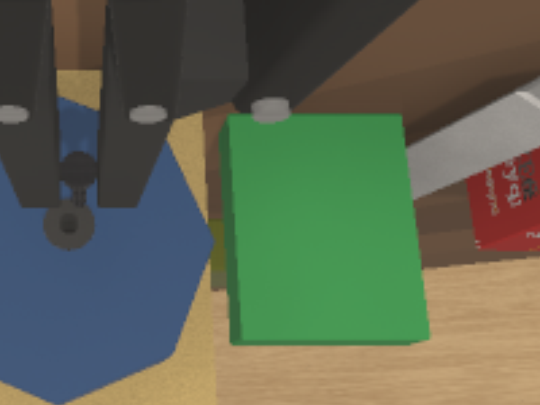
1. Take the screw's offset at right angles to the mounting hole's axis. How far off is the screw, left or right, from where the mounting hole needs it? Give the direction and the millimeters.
2 mm right
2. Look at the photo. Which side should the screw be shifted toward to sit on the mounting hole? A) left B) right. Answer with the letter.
A
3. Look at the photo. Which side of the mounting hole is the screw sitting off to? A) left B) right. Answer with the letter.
B
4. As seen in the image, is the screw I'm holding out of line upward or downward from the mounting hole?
upward
